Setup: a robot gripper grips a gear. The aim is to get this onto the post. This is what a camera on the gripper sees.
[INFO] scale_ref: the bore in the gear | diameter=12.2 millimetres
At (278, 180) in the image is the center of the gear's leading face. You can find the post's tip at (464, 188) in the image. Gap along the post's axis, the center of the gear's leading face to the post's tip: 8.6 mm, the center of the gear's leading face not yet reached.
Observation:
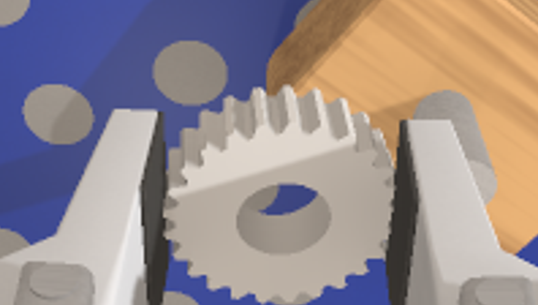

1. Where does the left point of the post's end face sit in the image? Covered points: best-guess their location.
(430, 194)

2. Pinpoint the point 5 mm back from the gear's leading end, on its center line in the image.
(281, 205)

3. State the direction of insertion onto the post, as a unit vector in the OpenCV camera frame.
[-0.04, -0.43, 0.90]

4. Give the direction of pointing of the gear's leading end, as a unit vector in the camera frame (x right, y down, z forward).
[-0.11, -0.47, 0.88]

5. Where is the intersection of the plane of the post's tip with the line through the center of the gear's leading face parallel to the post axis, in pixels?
(277, 144)

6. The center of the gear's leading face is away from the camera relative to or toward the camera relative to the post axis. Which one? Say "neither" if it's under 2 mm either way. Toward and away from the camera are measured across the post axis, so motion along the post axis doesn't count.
toward

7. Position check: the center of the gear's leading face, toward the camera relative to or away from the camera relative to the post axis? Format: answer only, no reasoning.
toward

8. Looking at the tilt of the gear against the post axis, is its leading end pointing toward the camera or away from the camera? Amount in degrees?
toward, 4°

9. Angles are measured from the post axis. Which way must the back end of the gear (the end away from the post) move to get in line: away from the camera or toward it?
Toward it

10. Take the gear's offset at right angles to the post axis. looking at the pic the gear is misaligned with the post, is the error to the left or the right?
to the left

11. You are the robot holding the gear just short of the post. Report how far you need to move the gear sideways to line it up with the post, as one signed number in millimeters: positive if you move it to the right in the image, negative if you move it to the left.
+26 mm
